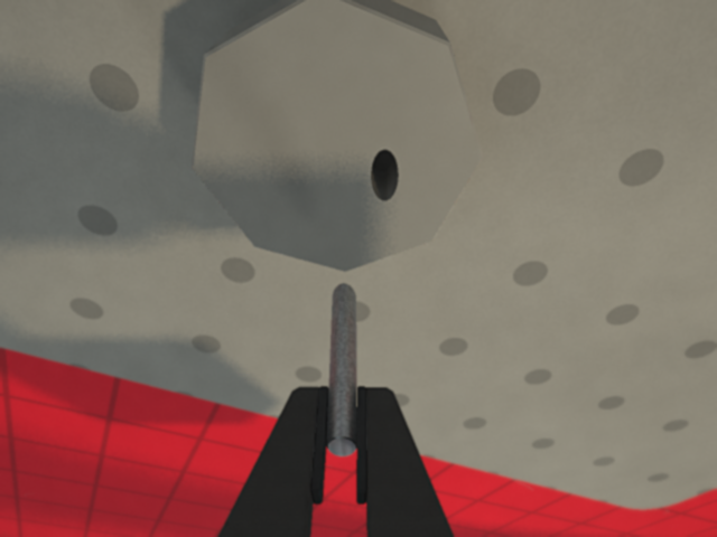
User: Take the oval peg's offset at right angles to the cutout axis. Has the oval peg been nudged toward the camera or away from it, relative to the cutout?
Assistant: Away from it
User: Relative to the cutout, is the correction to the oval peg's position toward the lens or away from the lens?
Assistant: Toward the lens
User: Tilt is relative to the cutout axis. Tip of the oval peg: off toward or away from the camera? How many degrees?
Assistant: Toward, 10°
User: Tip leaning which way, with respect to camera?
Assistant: Toward the camera.
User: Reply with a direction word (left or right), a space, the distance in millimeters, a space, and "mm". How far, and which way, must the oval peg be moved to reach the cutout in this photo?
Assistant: right 6.8 mm
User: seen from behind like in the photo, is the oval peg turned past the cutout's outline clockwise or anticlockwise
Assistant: clockwise
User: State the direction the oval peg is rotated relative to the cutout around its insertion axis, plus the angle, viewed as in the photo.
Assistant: clockwise, 3°
